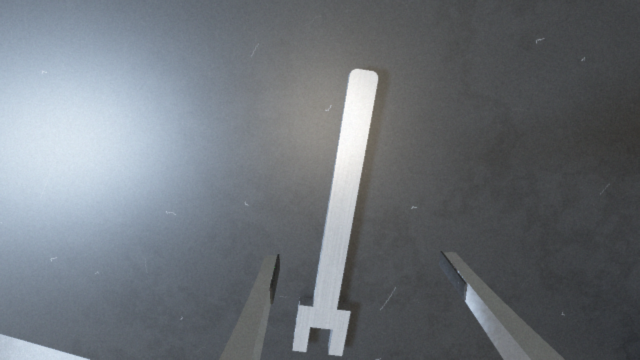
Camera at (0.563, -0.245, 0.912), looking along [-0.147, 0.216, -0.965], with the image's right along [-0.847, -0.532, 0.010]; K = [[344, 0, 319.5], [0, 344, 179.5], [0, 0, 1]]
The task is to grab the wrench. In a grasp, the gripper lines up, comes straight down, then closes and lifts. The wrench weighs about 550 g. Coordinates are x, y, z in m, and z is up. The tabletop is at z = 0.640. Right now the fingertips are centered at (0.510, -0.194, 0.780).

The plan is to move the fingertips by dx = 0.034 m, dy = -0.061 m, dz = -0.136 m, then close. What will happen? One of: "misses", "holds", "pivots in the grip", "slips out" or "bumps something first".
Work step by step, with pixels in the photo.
Open fingertips: (300, 89) and (390, 87)
Their height above the table: 0.004 m
Way in: clear.
The fingers overlap it by 0.008 m from their tips.
Width at the pads: 0.020 m
Once gripped, the pads press on it about 5° from head-on.
Weight: about 550 g
Center of mass: (336, 237), 0.122 m horizontally from the middle of where it's gripped
That's more twist than the pads can resist.
Answer: pivots in the grip

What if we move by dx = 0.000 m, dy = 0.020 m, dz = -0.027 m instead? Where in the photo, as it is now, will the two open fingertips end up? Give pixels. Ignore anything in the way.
(266, 264) and (398, 262)

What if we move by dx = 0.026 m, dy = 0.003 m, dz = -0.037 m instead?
(240, 207) and (371, 205)

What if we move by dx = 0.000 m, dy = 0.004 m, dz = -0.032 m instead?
(282, 236) and (413, 234)

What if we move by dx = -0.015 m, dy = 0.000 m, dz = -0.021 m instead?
(310, 253) and (447, 251)

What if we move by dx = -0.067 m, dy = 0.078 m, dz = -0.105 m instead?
(316, 311) and (402, 310)

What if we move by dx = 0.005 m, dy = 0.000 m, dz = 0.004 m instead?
(268, 259) and (432, 256)

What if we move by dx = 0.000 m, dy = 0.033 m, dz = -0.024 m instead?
(251, 288) and (384, 285)
